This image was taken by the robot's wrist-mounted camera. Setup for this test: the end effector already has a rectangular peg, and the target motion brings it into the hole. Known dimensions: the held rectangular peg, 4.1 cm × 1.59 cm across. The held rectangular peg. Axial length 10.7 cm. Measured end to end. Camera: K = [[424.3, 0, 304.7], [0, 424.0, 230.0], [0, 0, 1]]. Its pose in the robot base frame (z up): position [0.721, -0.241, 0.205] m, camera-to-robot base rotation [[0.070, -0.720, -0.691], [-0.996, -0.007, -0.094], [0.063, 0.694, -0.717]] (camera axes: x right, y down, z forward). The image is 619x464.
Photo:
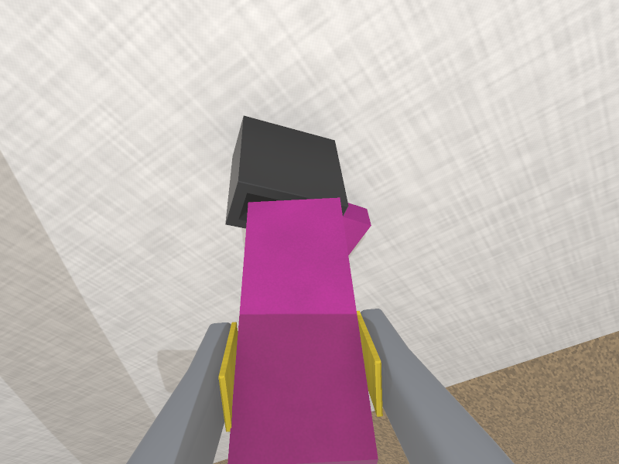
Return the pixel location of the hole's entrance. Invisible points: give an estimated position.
[286, 215]
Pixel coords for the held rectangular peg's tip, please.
[294, 212]
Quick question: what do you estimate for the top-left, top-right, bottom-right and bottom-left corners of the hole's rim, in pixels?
[247, 192], [334, 212], [321, 236], [238, 219]
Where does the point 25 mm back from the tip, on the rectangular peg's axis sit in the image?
[296, 253]
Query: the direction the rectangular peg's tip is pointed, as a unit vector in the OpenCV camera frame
[-0.04, -0.72, 0.69]
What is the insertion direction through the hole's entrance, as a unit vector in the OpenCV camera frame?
[-0.06, -0.69, 0.72]
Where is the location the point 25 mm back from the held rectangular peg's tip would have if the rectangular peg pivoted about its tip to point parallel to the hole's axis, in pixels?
[297, 252]
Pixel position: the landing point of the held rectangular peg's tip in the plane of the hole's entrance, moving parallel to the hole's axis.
[294, 209]
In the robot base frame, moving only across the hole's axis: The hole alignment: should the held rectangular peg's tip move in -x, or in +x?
-x
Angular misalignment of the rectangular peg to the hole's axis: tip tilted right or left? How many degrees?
1.3 deg right
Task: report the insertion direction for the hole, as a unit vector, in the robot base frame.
[0.00, 0.00, -1.00]
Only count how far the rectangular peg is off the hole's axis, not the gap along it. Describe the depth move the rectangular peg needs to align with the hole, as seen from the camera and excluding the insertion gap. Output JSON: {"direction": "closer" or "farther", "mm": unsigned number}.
{"direction": "farther", "mm": 3.6}
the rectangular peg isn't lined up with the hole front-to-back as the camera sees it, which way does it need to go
back, away from the camera
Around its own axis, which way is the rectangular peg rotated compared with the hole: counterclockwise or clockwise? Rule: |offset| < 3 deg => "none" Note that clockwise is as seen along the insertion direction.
Counterclockwise
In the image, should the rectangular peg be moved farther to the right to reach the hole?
No
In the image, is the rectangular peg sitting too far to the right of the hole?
Yes
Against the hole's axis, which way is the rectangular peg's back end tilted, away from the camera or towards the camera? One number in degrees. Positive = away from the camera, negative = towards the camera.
1.9
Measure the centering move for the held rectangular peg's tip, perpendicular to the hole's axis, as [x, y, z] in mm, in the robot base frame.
[-3.9, 3.7, 0.0]
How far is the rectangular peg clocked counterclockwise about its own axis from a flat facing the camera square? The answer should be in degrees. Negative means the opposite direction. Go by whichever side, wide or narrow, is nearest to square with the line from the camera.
1.4
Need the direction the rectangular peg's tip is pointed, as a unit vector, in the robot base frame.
[0.03, -0.02, -1.00]
